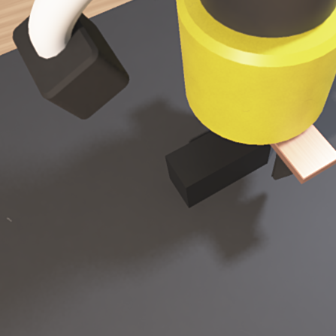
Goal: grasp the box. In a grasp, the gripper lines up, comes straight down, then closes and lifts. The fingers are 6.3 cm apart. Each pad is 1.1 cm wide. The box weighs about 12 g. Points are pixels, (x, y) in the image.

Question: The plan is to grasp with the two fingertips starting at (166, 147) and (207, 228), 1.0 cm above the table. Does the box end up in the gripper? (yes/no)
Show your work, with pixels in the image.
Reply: Way in: clear.
The fingers overlap it by 2.0 cm from their tips.
Width at the pads: 2.5 cm
Once gripped, the pads press on it head-on.
Weight: about 12 g
Center of mass: (219, 159), 2.8 cm horizontally from the middle of where it's gripped
The pads can hold that.
Answer: yes
